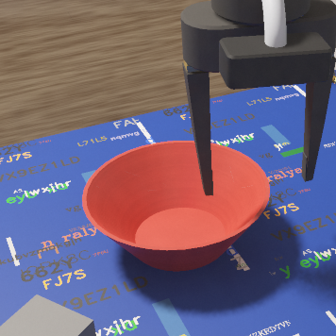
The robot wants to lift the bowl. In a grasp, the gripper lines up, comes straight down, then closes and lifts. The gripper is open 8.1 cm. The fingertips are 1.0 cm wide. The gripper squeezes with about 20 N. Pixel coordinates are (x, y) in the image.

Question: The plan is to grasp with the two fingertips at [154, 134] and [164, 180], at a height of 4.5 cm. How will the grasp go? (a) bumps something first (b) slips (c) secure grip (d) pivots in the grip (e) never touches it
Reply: d
